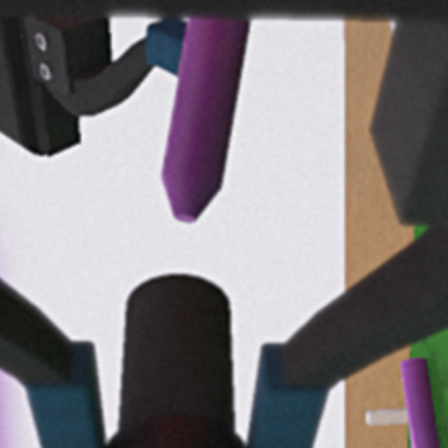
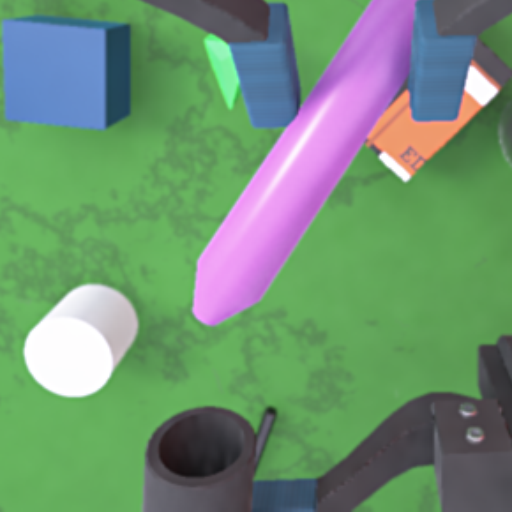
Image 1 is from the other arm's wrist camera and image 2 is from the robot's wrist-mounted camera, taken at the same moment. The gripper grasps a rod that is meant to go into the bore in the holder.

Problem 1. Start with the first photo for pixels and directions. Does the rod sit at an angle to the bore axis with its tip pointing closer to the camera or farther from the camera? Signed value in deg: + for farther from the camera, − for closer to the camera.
28

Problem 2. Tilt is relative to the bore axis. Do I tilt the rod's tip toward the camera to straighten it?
Yes.

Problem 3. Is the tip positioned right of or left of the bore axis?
right

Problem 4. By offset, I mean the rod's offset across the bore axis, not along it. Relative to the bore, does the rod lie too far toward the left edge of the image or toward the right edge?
It lies too far toward the right edge.

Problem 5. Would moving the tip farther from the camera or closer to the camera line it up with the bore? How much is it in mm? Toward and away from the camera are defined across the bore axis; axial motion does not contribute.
1.1 mm closer

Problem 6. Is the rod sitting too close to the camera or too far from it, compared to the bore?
Too far

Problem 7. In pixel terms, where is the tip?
(184, 219)

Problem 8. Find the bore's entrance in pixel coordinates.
(178, 308)

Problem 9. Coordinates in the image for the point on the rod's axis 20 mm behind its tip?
(201, 124)

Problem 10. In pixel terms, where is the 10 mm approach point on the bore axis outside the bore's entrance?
(178, 267)

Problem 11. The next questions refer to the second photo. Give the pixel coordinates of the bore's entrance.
(202, 443)

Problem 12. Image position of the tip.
(205, 316)

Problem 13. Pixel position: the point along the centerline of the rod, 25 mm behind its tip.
(283, 197)

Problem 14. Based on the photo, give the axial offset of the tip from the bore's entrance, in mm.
24.4

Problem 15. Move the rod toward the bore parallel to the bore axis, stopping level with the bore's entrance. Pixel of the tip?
(197, 438)

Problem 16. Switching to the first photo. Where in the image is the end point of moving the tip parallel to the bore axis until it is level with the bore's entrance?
(184, 312)

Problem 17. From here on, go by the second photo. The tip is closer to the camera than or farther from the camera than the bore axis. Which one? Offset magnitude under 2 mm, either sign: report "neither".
neither

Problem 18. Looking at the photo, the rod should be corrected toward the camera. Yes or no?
Yes

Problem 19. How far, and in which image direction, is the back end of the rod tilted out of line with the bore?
30° to the right

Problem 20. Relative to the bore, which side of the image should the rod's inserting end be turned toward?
Right
